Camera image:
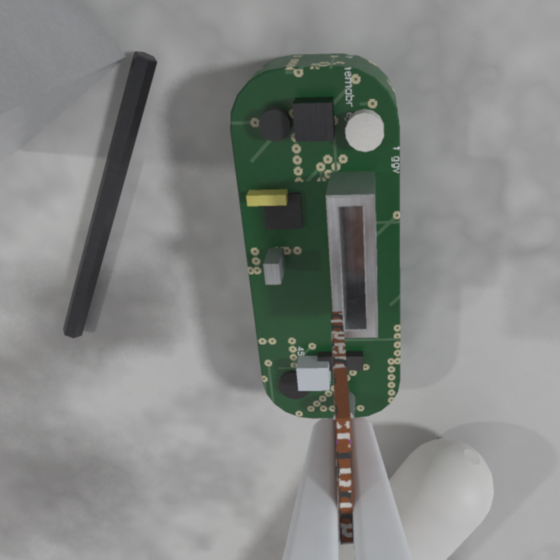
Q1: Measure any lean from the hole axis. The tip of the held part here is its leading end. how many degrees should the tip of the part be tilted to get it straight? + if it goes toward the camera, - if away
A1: +3°
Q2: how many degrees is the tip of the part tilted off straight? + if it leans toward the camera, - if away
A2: -3°
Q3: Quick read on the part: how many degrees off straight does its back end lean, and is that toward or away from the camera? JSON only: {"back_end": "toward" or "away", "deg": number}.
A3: {"back_end": "toward", "deg": 3}
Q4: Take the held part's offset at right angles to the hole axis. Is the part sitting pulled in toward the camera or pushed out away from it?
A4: Pushed out away from the camera, 15.5 mm.
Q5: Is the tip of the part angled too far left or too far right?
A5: Too far left
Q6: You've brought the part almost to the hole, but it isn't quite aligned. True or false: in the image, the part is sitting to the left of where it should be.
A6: True
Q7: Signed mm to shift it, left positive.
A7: -1.4 mm
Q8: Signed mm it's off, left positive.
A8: 1.4 mm
